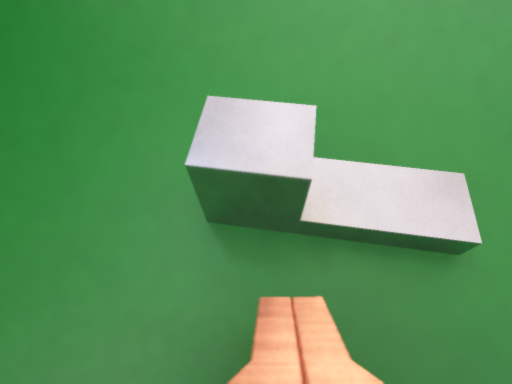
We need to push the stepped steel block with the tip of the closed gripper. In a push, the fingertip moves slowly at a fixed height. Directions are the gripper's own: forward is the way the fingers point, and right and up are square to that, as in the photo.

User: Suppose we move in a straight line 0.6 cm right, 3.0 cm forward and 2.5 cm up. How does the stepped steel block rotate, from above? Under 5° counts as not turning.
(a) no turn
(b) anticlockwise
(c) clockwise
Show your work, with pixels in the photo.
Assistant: The push goes from [290, 327] to [299, 201].
In the photo, it goes mostly up.
The center of mass is at [301, 182].
The push's line passes through the center of mass.
Pushing up, through the center of mass, slides it with almost no turn.
Answer: a

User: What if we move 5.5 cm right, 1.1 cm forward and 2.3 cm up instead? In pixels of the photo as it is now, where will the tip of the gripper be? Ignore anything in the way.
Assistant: [482, 232]

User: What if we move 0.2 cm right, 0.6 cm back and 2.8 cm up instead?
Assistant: [304, 249]

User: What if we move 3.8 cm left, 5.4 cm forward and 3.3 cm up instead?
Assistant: [186, 163]
